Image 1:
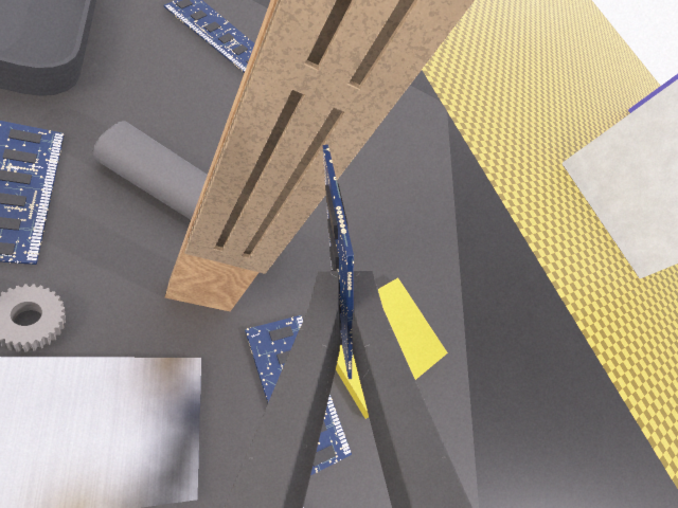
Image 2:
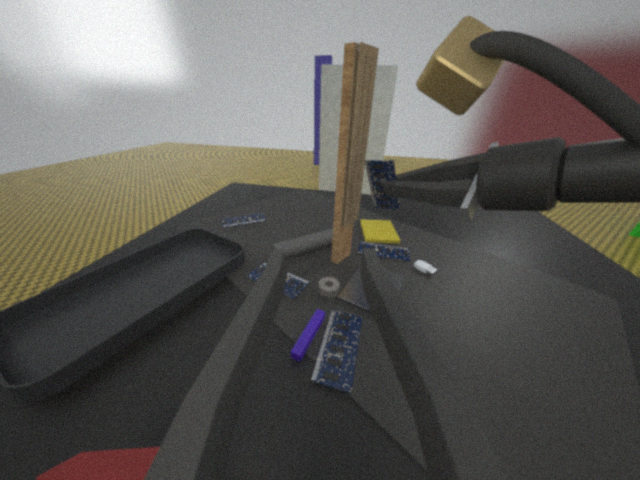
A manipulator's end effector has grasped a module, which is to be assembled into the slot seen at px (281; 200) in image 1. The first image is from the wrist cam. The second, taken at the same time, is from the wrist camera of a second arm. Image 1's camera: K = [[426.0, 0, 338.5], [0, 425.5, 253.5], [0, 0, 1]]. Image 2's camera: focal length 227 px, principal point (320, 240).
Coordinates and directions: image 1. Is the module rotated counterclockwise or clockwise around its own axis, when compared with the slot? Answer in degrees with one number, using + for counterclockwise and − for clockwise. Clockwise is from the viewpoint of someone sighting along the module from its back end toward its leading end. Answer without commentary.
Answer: +28
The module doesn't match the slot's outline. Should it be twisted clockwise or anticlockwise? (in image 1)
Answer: clockwise
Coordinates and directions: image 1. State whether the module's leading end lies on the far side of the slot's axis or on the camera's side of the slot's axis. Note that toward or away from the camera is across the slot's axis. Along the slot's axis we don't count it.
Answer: far side
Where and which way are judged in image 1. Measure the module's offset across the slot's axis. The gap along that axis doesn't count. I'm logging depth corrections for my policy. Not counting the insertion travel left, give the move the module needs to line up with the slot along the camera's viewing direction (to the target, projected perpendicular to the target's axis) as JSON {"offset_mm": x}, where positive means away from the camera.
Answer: {"offset_mm": -8.7}
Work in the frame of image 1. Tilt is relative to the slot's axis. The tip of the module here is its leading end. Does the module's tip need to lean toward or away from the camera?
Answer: It needs to lean toward the camera.
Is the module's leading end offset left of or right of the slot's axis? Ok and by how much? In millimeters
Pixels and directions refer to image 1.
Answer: 18.0 mm right
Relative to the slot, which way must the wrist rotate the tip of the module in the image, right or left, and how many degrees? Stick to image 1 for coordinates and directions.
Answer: Right, 11 degrees
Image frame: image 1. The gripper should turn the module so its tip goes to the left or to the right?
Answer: So the tip goes to the right.
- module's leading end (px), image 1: (331, 237)
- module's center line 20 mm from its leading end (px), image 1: (340, 286)
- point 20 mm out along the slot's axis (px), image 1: (275, 250)
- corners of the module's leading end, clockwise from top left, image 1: (322, 150), (328, 149), (336, 293), (332, 294)
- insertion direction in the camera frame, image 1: [0.03, -0.85, 0.52]
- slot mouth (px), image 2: (357, 187)
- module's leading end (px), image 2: (369, 186)
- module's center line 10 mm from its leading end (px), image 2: (376, 186)
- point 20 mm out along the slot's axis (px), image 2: (371, 190)
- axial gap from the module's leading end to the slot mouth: 7.5 mm
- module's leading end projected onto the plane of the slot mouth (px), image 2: (365, 185)
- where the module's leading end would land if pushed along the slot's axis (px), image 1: (331, 220)
